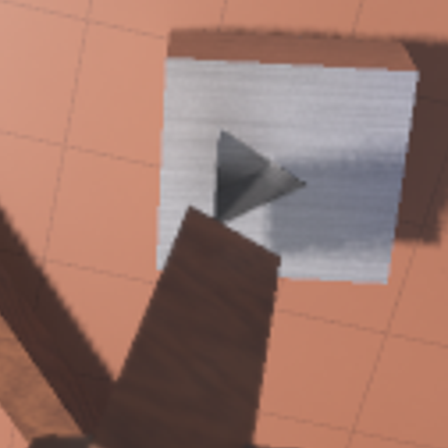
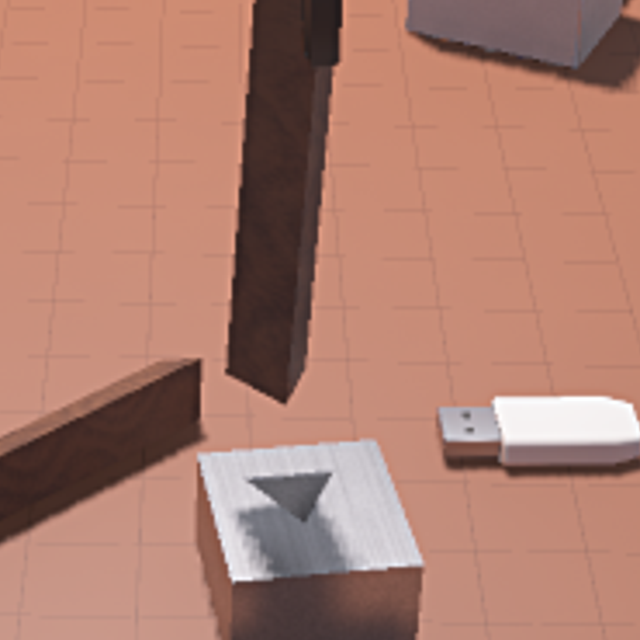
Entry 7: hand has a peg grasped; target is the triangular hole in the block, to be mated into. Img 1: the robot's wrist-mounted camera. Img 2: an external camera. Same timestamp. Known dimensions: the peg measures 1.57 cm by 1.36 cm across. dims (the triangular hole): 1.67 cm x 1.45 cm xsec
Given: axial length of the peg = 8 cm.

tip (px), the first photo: [220, 256]
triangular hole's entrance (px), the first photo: [246, 182]
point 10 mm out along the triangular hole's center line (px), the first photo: [247, 202]
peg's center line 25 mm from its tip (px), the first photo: [203, 315]
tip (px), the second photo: [272, 382]
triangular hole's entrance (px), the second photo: [294, 490]
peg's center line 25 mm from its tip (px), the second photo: [282, 260]
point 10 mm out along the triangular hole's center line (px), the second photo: [296, 447]
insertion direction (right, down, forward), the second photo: [-0.02, 0.85, 0.53]
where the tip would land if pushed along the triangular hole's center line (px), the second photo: [268, 479]
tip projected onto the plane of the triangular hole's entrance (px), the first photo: [220, 205]
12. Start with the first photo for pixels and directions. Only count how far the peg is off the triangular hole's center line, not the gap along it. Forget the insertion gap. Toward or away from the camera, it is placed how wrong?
Too far away from the camera
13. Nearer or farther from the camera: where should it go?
nearer
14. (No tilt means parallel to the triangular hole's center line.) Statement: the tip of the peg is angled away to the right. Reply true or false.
true
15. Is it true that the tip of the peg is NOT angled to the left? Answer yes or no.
yes
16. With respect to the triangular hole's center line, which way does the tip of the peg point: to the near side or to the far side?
far side
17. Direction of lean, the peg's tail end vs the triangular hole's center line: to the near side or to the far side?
near side
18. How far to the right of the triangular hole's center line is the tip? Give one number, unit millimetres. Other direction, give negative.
-4
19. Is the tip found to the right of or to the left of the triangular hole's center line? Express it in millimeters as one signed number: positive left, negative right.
4
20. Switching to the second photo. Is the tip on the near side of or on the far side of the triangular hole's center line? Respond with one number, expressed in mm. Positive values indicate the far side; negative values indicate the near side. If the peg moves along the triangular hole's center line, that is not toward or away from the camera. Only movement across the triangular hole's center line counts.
3
